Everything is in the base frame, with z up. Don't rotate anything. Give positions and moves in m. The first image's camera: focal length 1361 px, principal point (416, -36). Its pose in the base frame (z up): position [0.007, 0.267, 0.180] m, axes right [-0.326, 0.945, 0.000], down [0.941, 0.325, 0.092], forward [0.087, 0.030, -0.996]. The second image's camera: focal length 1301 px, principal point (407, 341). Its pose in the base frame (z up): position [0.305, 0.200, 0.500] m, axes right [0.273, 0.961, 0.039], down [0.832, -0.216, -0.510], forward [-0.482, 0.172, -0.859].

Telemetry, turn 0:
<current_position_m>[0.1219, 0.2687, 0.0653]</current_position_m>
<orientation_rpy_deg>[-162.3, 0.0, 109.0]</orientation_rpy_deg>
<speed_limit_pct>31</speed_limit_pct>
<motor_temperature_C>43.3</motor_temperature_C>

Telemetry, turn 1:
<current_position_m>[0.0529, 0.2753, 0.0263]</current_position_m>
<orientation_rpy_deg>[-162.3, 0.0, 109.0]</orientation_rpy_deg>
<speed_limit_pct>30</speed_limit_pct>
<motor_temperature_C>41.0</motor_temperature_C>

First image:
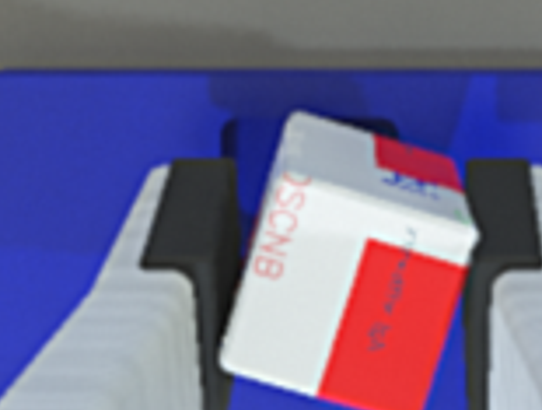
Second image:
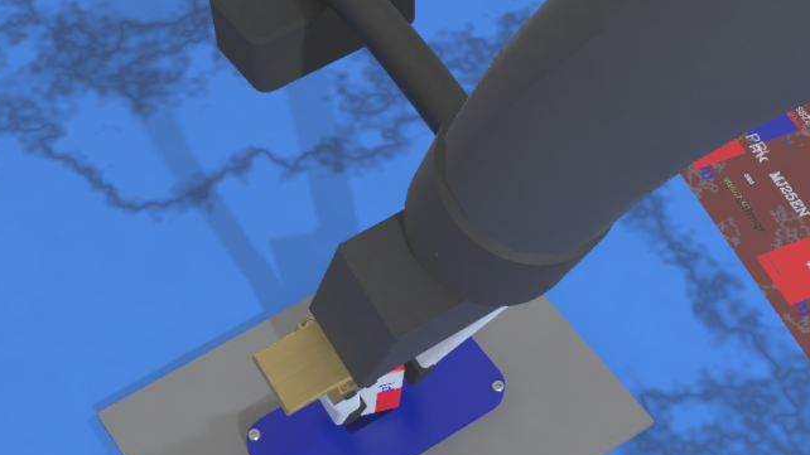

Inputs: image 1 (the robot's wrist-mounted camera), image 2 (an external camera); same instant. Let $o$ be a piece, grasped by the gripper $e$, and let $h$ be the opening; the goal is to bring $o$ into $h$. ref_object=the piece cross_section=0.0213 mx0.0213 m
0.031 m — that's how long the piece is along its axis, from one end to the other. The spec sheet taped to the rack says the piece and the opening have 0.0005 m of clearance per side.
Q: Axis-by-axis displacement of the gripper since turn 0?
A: [-0.0690, 0.0066, -0.0390]

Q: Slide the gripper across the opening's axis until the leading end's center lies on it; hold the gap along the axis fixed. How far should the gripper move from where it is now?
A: [0.0016, -0.0049, 0.0000]
